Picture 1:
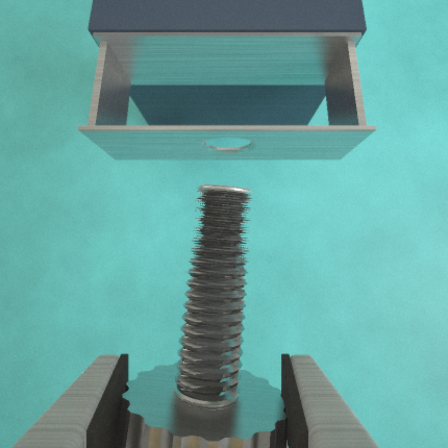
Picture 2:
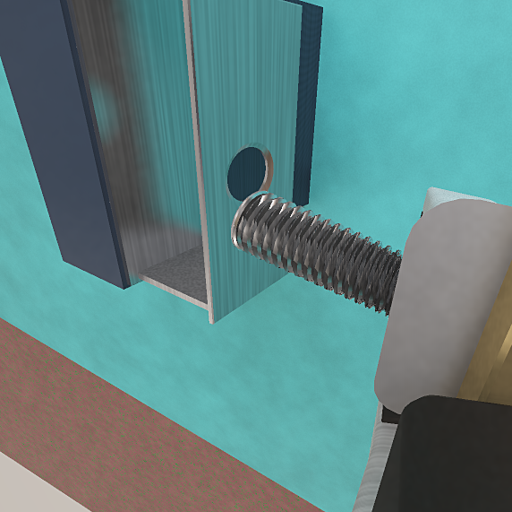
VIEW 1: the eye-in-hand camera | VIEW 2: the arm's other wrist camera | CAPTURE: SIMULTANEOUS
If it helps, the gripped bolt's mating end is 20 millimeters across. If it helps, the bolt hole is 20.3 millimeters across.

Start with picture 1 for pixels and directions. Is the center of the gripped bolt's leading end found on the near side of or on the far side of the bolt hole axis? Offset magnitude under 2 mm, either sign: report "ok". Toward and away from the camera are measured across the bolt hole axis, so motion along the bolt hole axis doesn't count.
near side
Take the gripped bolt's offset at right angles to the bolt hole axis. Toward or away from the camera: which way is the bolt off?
Toward the camera
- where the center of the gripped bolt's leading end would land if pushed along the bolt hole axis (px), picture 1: [225, 126]
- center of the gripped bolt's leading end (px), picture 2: [252, 219]
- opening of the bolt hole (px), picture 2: [251, 175]
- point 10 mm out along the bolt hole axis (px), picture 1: [228, 168]
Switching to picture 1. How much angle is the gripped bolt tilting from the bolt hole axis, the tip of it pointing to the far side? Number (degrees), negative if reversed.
-4
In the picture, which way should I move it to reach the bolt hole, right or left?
right
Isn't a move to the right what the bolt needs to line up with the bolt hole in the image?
Yes
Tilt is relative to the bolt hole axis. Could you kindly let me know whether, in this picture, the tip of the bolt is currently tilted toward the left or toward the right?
The tip is tilted toward the right.
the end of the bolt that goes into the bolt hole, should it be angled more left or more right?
left
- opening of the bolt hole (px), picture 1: [228, 146]
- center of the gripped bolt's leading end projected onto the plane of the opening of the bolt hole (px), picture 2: [192, 195]
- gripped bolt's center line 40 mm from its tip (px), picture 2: [372, 273]
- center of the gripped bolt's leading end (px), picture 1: [225, 188]
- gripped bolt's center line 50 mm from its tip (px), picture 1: [209, 356]
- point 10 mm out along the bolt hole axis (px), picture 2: [274, 184]
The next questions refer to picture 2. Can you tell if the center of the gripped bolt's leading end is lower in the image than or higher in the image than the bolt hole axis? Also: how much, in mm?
lower, 13.4 mm
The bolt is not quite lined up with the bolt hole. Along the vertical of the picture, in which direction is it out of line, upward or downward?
Downward
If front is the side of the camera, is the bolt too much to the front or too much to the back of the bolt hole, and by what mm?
Too much to the front, 21.5 mm.
